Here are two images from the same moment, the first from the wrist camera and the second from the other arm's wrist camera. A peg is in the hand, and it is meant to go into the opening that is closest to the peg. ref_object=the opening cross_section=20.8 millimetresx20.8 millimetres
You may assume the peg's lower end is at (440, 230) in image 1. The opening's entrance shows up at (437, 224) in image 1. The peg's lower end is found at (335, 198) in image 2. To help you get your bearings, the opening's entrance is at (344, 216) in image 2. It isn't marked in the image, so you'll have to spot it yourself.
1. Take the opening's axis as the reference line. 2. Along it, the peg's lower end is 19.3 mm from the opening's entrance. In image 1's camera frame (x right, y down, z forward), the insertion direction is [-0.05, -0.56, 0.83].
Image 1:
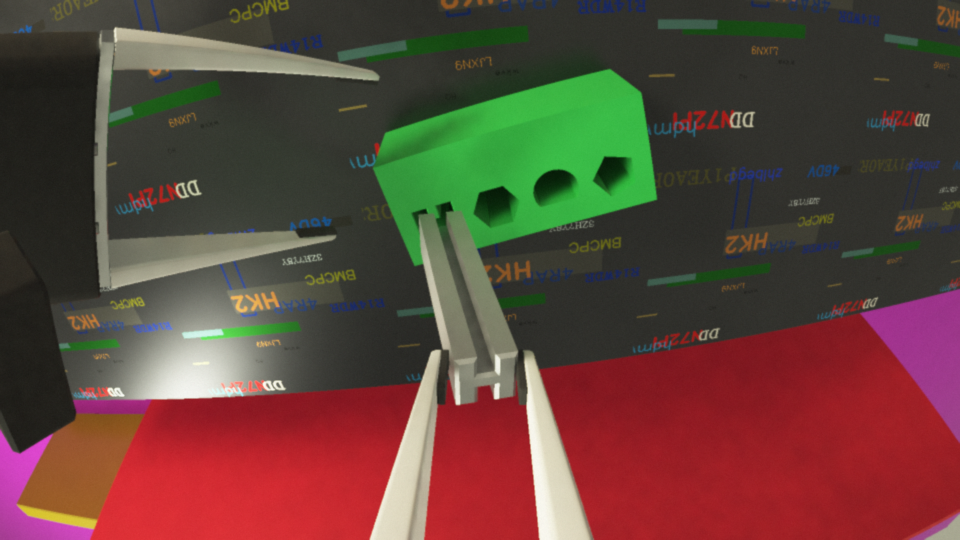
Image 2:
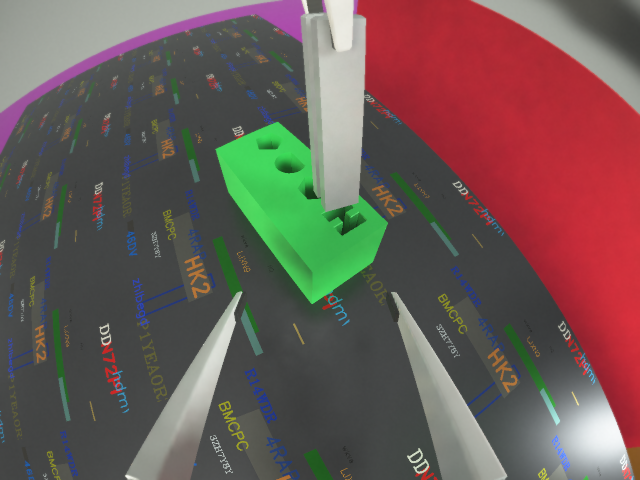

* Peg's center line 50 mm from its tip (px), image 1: (458, 288)
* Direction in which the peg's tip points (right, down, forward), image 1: [-0.21, -0.53, 0.82]
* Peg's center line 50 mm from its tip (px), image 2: (334, 122)
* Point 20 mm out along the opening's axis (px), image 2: (347, 196)
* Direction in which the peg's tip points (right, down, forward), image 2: [0.05, 0.63, 0.78]
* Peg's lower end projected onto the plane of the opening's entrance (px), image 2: (333, 217)
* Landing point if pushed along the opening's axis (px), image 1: (441, 212)

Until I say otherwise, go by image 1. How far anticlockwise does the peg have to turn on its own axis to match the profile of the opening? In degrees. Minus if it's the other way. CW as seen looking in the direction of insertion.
17

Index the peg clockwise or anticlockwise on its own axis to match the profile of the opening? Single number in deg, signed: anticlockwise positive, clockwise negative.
17

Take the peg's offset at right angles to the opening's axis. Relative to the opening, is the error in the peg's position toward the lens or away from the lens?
Toward the lens

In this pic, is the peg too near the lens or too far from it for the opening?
Too near

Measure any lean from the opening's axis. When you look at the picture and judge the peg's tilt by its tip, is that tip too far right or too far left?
The tip is too far left.

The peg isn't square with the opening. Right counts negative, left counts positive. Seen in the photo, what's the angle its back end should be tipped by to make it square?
9°

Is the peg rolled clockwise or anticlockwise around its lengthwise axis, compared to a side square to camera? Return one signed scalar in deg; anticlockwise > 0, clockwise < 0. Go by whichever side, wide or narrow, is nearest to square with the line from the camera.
-13

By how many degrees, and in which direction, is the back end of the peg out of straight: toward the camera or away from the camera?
2°, toward the camera
